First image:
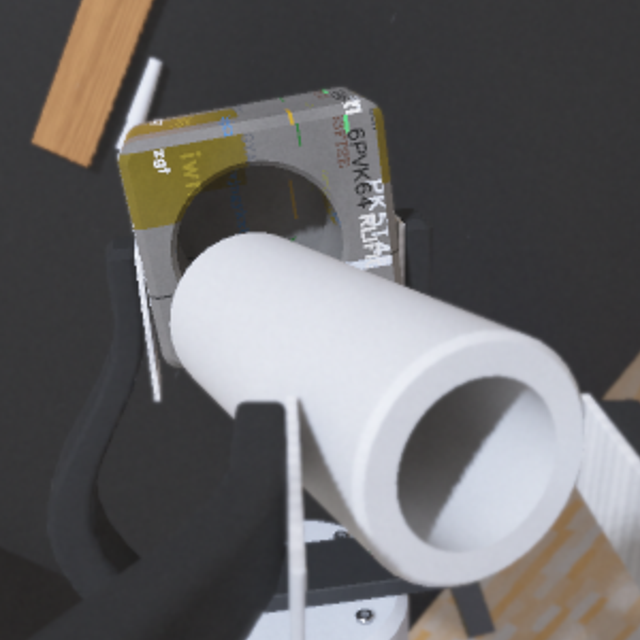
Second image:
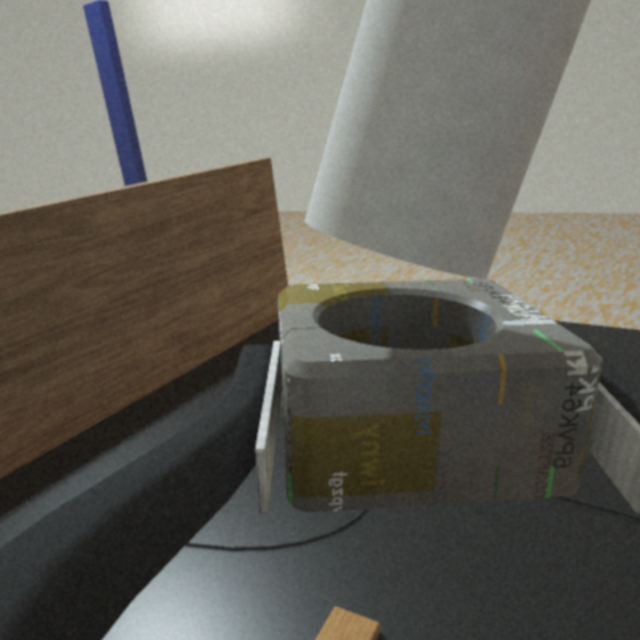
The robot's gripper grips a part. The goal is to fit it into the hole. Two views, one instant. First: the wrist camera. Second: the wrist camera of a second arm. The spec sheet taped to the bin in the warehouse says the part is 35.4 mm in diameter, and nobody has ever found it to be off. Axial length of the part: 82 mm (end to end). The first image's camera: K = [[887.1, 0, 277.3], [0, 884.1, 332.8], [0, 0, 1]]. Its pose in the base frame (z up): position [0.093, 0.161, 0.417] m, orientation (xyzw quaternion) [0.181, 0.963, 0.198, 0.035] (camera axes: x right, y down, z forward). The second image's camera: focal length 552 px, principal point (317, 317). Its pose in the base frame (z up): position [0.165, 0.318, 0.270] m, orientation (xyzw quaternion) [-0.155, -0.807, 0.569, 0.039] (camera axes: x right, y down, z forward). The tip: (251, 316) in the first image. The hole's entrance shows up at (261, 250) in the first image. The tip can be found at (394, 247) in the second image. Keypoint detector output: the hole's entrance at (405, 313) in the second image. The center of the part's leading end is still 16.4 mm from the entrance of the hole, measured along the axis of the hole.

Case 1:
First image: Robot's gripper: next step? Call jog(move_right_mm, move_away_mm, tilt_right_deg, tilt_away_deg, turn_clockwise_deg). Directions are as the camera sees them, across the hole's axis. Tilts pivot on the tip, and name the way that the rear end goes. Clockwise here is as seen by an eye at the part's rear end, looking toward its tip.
jog(5.9, -8.4, -17, 1, 0)
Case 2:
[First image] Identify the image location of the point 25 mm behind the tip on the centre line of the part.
(299, 347)
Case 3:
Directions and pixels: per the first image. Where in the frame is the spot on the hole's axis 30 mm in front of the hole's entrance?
(275, 292)
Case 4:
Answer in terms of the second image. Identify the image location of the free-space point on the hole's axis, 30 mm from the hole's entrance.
(413, 169)
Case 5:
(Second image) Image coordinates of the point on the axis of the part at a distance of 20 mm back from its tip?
(429, 140)
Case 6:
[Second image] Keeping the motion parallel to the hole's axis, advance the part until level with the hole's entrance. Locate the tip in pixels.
(391, 329)
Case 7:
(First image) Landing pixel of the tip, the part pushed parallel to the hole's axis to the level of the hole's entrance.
(245, 291)
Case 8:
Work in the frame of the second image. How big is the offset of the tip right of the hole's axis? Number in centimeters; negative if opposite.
-0.28
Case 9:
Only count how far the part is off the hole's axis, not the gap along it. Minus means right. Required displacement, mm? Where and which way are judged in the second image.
-2.8 mm
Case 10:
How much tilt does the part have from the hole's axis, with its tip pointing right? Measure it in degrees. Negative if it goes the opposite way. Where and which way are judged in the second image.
-16
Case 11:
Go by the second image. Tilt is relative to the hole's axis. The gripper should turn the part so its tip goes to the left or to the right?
So the tip goes to the right.
